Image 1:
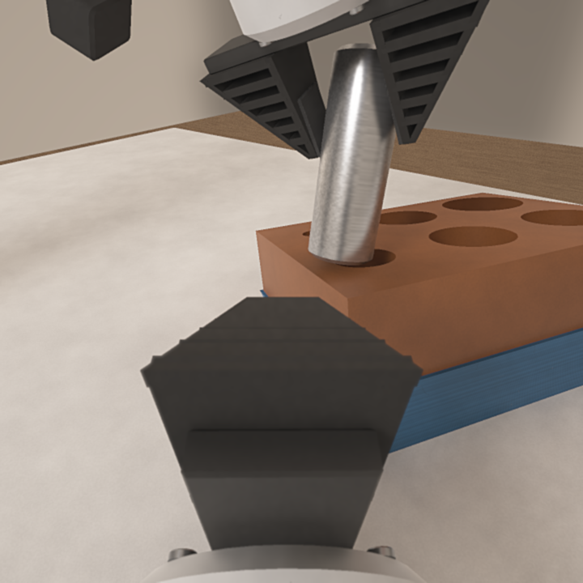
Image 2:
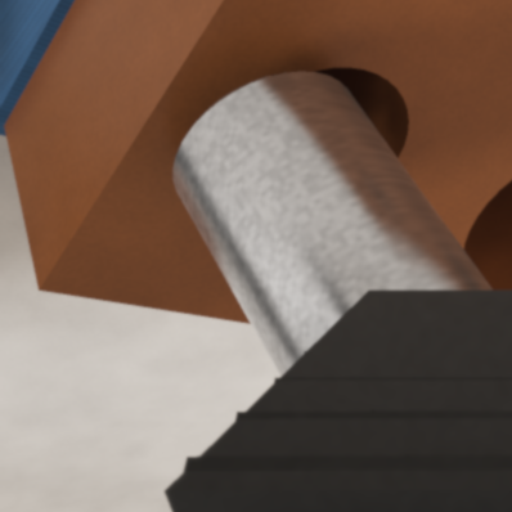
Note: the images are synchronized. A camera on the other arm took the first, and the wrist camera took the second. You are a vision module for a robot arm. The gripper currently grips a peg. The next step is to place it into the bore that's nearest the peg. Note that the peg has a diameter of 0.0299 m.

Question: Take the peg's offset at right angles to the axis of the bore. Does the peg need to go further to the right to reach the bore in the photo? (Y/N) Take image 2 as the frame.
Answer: Y
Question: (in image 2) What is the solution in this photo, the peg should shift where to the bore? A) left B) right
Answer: B
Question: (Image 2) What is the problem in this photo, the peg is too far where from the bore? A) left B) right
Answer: A
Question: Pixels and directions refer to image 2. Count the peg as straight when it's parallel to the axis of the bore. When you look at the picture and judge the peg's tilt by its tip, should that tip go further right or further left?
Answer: The tip should go further right.
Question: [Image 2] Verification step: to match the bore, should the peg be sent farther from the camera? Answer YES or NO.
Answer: YES
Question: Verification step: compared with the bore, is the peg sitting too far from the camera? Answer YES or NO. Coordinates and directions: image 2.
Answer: NO
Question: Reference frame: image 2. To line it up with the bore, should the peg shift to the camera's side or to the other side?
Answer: the other side
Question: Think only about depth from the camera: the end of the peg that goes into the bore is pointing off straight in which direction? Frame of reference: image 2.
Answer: Toward the camera
